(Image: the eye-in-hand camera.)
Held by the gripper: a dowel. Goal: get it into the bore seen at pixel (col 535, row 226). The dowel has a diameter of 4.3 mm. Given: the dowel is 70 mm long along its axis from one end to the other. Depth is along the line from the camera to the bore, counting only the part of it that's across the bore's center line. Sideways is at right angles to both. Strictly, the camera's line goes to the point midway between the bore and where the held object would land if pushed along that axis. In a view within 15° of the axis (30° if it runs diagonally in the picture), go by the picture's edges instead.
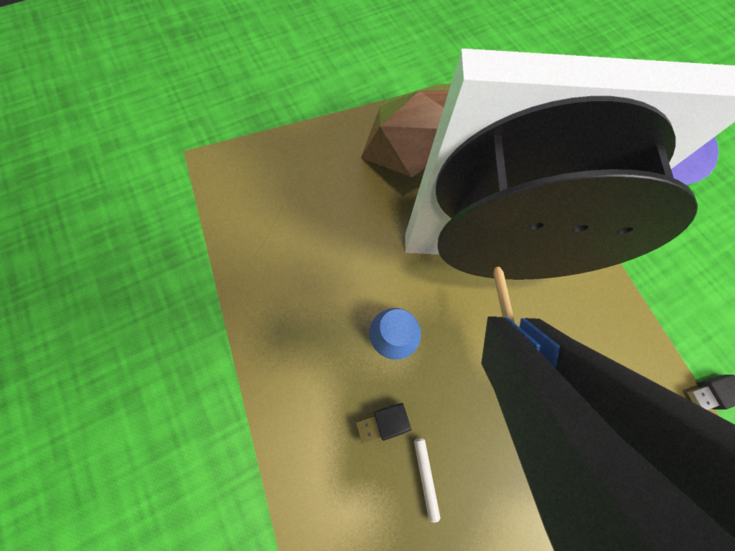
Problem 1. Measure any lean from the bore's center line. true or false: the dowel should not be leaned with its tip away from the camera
true
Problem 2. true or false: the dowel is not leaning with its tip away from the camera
false
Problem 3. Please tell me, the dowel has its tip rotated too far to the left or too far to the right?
Too far to the left.
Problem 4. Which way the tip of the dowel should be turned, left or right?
It should be turned to the right.
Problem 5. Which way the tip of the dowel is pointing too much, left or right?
It points too much to the left.
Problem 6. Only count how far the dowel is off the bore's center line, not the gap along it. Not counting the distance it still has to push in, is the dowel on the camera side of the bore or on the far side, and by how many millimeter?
On the far side, 13.6 mm.
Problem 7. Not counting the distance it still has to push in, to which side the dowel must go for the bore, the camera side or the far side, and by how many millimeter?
To the camera side, 13.6 mm.
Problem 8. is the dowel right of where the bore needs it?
no
